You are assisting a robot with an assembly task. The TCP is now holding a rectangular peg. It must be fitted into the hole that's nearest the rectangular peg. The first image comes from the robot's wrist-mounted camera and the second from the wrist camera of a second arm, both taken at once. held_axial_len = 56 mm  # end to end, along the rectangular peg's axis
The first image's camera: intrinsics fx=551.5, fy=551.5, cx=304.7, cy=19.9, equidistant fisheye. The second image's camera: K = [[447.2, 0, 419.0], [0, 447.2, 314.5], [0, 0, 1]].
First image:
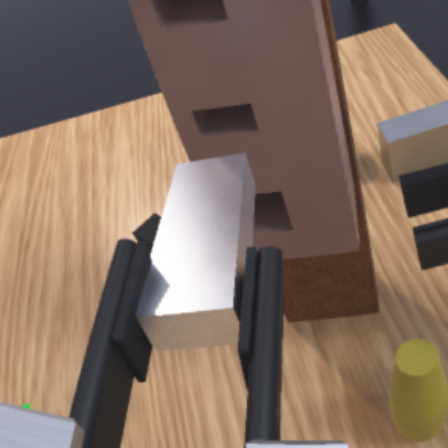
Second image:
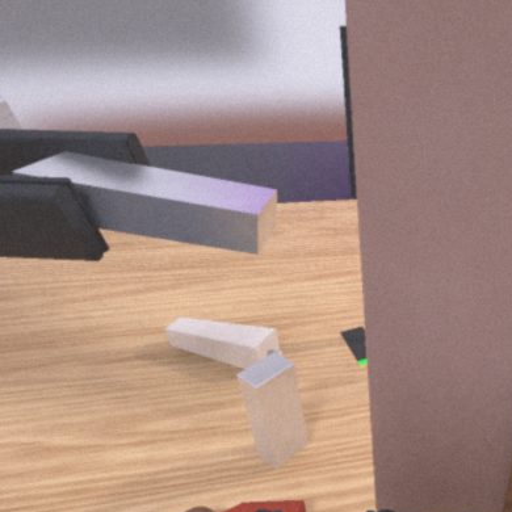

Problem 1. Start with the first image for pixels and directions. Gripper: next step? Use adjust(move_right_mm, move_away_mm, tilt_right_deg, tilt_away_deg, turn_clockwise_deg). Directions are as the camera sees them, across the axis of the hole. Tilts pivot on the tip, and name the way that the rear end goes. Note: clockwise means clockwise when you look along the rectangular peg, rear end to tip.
adjust(-0.2, 6.5, 0, 11, 1)
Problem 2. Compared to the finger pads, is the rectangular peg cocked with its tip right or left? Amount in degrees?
3 degrees left
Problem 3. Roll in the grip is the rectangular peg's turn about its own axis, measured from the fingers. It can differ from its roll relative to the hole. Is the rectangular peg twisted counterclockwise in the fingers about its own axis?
Yes
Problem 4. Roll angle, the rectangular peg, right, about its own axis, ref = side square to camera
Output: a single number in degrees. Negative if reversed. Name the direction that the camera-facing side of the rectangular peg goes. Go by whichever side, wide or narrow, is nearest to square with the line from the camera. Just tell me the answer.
-23
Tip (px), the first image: (216, 175)
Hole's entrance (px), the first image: (225, 121)
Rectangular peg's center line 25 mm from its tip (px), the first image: (206, 232)
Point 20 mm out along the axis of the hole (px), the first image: (217, 163)
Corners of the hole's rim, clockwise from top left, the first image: (191, 111), (250, 103), (259, 130), (201, 137)
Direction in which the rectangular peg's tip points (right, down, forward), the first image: [-0.05, -0.31, 0.95]
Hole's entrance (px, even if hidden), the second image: (383, 241)
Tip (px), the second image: (267, 220)
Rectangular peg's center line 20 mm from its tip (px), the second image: (191, 207)
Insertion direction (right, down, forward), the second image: [1.00, 0.05, -0.04]
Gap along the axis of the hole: 31.4 mm
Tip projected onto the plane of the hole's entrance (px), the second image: (381, 225)
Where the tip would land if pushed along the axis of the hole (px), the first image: (228, 106)
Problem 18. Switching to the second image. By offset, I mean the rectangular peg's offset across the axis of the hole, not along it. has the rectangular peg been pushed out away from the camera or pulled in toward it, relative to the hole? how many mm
pulled in toward the camera, 4.8 mm
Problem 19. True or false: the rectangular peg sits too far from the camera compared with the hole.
False
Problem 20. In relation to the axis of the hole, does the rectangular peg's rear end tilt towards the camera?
Yes
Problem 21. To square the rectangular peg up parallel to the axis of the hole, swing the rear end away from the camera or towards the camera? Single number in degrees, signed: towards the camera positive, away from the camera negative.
-8
